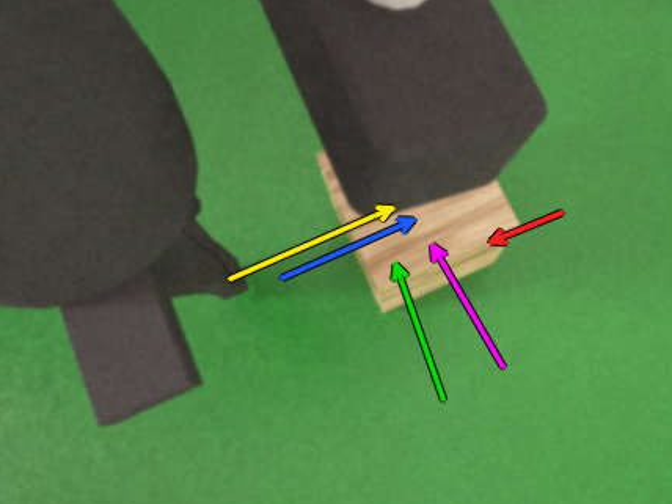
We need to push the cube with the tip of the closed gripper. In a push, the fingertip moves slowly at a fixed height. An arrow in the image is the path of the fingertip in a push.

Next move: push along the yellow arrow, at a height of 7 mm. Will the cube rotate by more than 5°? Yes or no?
Yes
